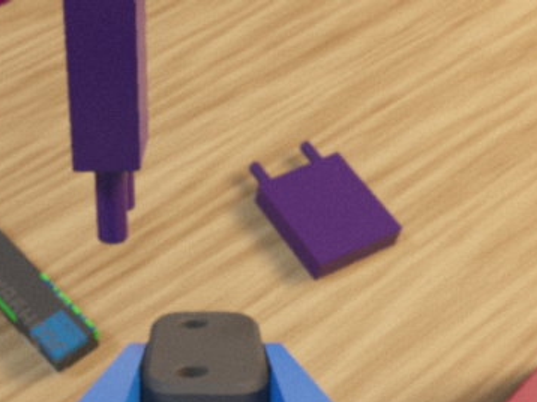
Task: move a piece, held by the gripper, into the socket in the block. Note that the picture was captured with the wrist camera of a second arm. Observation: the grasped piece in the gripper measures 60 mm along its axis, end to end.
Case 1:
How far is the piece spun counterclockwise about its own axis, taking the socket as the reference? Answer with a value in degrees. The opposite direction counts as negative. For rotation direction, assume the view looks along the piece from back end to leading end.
2
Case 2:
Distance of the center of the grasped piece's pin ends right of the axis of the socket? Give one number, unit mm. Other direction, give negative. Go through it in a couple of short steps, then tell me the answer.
Leading end at (117, 224), socket at (192, 344)
Gap along the axis ≈ 24.7 mm
Pushed straight in, it lands at (122, 344)
Its miss has a component of 69.5 px left
Scale that way ≈ 4.93 px/mm
Offset = 69.5 / 4.93 = 14.1 mm
Answer: -14.1
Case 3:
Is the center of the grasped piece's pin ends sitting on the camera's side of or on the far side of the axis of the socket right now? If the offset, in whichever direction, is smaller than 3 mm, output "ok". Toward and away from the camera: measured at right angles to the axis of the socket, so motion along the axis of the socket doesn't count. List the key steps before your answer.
Leading end at (117, 224), socket at (192, 344)
Gap along the axis ≈ 24.7 mm
Pushed straight in, it lands at (122, 344)
Its miss has a component of 2.1 px away from the camera
Scale that way ≈ 1.8 px/mm
Offset = 2.1 / 1.8 = 1.2 mm
Answer: ok
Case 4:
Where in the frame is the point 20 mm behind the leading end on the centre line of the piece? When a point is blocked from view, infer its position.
(113, 116)
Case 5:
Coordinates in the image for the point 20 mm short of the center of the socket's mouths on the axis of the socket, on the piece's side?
(191, 248)
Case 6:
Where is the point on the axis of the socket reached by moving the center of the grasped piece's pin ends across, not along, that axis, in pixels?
(191, 224)
